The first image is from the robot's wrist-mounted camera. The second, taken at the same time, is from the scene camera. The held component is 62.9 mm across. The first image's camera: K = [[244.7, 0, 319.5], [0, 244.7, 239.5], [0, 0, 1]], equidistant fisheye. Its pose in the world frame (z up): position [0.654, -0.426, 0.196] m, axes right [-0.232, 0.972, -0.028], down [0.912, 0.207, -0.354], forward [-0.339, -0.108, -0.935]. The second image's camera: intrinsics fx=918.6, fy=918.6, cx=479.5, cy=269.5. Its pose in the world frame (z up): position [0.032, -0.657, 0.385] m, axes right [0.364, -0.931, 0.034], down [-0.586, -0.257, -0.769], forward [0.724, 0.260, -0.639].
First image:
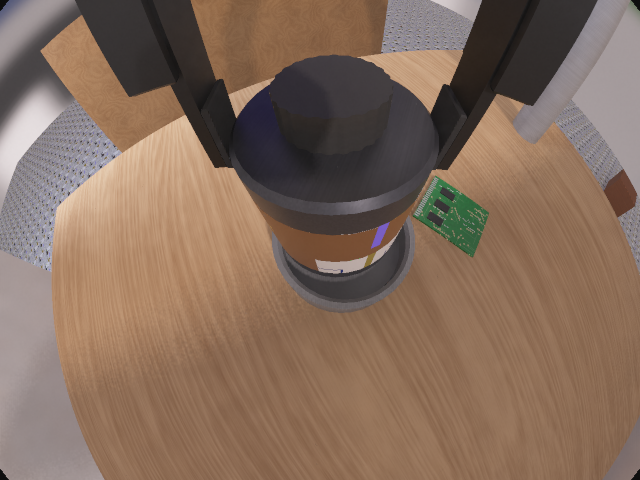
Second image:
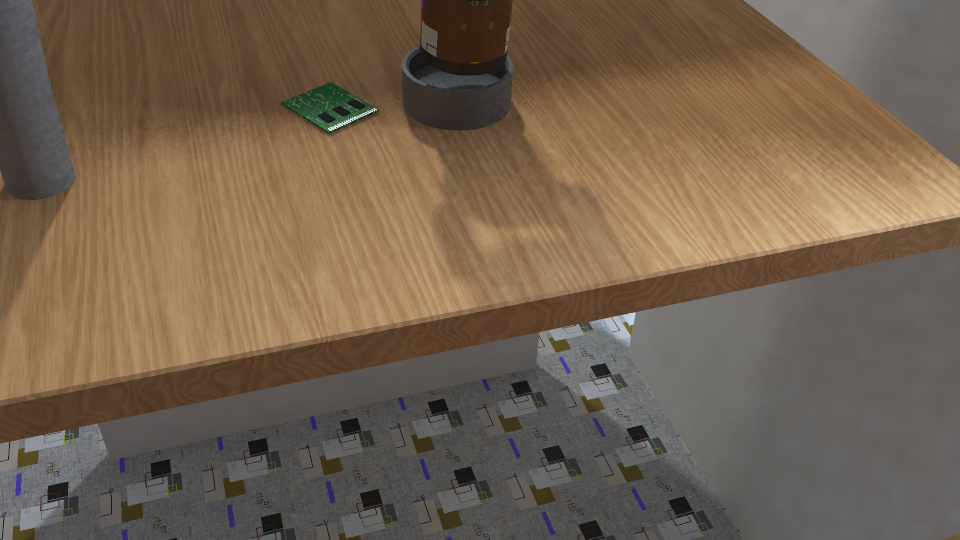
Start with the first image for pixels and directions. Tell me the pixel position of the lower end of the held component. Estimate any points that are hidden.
(336, 219)
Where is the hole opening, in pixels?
(344, 234)
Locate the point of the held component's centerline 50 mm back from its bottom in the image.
(334, 157)
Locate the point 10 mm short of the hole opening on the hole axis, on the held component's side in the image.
(346, 227)
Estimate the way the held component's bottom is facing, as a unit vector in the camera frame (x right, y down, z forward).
[0.07, 0.35, 0.93]
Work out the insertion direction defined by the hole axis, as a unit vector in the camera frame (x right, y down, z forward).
[0.03, 0.35, 0.93]
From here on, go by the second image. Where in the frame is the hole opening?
(457, 64)
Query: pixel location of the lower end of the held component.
(463, 55)
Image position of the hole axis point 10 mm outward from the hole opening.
(457, 51)
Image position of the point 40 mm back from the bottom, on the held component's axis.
(467, 3)
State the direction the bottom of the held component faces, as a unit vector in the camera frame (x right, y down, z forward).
[-0.08, 0.76, 0.64]
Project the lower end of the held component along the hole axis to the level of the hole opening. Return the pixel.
(462, 67)
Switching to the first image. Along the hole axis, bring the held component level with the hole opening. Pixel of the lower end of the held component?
(336, 226)
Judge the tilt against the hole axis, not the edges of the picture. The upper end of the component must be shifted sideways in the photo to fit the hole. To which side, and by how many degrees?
Right, 3°
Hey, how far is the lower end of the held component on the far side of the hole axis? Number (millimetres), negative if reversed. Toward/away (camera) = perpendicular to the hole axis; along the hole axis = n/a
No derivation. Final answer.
+4.1
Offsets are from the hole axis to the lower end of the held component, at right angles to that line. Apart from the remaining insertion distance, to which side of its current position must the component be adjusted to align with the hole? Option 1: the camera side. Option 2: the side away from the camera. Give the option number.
1
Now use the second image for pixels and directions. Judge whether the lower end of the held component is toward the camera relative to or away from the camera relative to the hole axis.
toward
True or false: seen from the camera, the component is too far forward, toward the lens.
True
